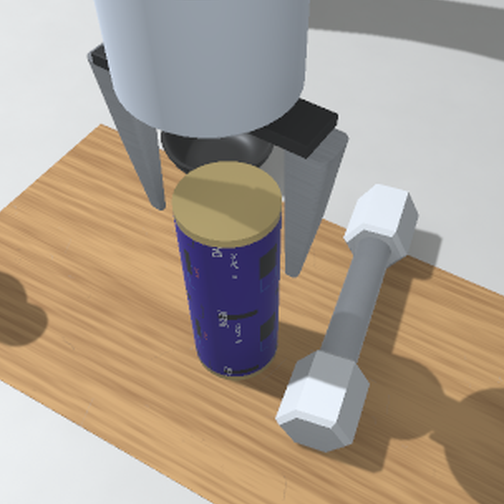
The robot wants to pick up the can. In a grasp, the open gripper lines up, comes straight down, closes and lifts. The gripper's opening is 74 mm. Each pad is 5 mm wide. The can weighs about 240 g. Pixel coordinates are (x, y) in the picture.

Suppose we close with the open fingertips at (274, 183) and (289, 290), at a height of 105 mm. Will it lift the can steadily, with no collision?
No.
